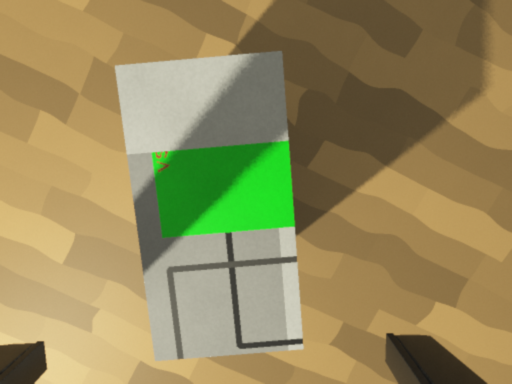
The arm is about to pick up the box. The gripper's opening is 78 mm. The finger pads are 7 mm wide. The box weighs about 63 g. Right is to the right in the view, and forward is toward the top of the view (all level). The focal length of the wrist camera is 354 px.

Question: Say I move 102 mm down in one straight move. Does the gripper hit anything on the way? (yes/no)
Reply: yes

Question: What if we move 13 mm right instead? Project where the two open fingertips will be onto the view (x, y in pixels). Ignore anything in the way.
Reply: [104, 354] and [442, 346]

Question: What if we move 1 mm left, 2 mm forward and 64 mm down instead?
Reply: [135, 258] and [326, 253]
